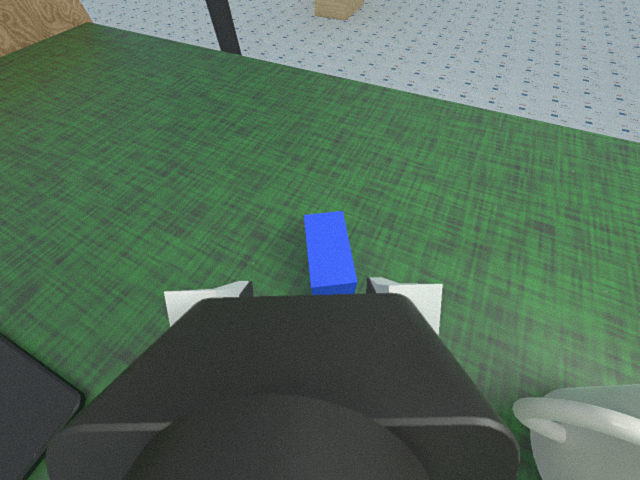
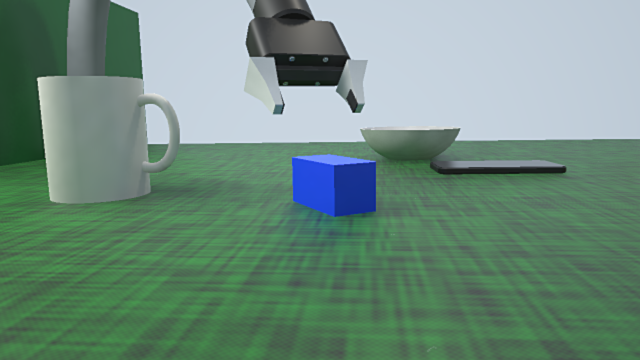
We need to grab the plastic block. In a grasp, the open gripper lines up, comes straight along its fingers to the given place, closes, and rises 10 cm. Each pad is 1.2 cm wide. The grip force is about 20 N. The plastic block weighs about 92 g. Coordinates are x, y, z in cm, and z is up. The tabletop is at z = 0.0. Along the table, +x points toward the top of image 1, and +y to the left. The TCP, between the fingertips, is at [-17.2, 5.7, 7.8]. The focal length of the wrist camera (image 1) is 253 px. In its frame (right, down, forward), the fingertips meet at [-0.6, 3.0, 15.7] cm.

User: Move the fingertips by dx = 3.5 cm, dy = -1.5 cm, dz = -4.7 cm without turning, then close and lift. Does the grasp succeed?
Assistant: Yes
